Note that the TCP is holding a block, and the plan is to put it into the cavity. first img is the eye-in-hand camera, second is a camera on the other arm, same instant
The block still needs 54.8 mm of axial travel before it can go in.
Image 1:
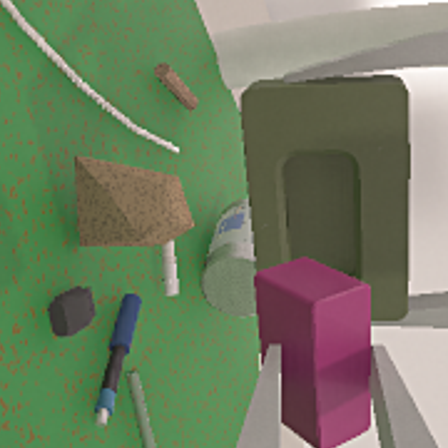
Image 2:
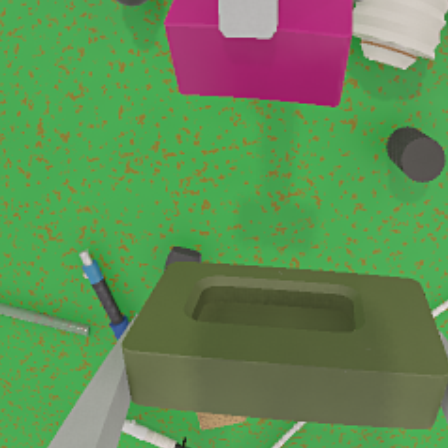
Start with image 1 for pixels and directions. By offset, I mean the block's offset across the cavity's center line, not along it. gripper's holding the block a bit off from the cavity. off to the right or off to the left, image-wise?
to the left
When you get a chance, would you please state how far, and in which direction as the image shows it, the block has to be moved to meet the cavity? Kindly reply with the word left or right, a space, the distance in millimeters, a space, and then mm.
right 3 mm
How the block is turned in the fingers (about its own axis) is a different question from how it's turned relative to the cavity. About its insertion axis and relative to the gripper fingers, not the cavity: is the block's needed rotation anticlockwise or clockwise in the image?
clockwise
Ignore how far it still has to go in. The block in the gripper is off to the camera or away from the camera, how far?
Away from the camera, 6 mm.
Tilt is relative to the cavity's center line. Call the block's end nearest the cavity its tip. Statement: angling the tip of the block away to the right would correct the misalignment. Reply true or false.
true
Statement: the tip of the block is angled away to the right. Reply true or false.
false
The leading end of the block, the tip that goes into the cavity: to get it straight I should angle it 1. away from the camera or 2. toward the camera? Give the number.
2
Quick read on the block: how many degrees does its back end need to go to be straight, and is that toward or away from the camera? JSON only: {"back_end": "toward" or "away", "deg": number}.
{"back_end": "away", "deg": 13}
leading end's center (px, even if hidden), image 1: [286, 336]
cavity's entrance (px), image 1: [320, 224]
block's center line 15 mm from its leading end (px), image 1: [327, 362]
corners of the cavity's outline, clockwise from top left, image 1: [280, 158], [352, 156], [356, 286], [290, 287]
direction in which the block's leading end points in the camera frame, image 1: [-0.58, -0.37, 0.72]
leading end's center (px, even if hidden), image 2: [261, 77]
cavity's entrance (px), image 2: [275, 301]
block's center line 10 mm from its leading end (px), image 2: [261, 45]
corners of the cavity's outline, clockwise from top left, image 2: [204, 278], [353, 289], [358, 329], [187, 316]
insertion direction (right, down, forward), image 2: [-0.02, 0.83, 0.55]
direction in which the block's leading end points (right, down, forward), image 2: [0.02, 0.27, 0.96]
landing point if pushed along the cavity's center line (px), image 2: [256, 291]
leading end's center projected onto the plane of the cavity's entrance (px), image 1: [305, 241]
